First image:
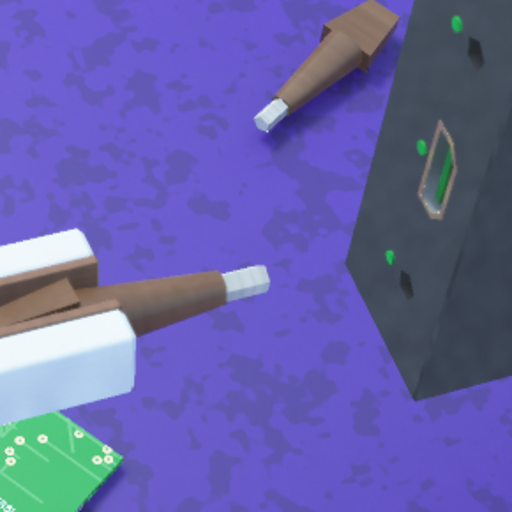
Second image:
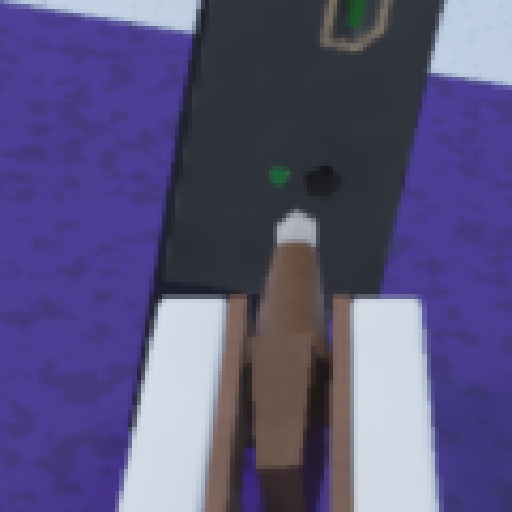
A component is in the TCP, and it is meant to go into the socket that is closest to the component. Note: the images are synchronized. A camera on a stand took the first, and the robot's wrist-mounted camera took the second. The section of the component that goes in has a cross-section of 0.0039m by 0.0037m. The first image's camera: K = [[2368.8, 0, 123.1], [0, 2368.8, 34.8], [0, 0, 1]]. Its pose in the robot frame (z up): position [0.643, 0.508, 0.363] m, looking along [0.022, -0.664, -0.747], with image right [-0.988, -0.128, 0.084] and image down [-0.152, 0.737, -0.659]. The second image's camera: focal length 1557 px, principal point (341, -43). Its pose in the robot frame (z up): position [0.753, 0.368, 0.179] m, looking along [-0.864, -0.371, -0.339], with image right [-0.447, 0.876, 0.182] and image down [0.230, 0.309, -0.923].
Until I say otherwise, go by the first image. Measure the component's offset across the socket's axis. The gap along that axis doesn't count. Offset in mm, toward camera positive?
3.2 mm
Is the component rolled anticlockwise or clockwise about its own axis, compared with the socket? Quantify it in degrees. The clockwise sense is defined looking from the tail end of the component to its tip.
Unclear from this view: probably between 2 degrees clockwise and 28 degrees anticlockwise. I'd look again from closer, or from another side.
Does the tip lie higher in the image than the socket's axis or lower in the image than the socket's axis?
higher
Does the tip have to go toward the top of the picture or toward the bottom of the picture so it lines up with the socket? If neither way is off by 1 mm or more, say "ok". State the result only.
down
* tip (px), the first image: (264, 276)
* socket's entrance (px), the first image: (406, 285)
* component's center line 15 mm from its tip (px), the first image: (162, 302)
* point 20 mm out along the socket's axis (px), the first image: (275, 318)
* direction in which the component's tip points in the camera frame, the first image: [0.94, -0.20, 0.28]
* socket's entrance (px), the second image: (322, 182)
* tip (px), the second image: (298, 227)
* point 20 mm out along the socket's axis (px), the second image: (320, 276)
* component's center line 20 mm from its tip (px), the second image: (292, 342)
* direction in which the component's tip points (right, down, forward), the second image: [0.00, -0.34, 0.94]
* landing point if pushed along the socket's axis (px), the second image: (303, 132)
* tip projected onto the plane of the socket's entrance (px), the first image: (403, 242)
